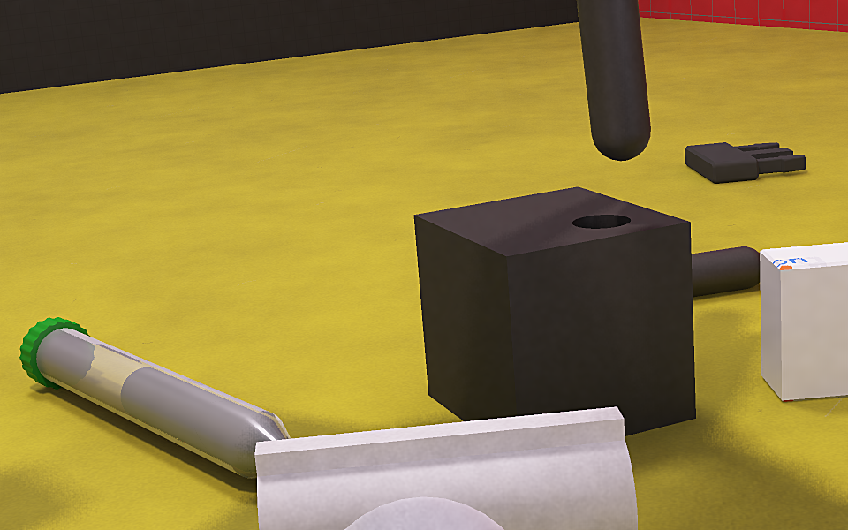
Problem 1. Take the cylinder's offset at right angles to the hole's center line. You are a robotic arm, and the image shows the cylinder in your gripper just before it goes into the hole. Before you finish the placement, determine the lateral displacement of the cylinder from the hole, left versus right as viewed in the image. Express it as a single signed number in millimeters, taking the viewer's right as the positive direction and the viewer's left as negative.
+5 mm
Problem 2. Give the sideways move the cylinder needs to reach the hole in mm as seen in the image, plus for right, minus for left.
-5 mm
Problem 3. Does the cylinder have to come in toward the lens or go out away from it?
out
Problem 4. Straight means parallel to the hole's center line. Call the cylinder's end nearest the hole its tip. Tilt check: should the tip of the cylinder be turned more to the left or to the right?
left
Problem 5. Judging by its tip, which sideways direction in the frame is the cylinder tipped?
Right
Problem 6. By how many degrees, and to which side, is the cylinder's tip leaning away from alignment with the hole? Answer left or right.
4 degrees, right
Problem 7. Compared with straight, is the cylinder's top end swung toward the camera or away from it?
The top end is swung away from the camera.
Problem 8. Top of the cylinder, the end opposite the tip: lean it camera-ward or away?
Camera-ward
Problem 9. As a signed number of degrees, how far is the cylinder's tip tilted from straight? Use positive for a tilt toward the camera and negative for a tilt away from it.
+2°
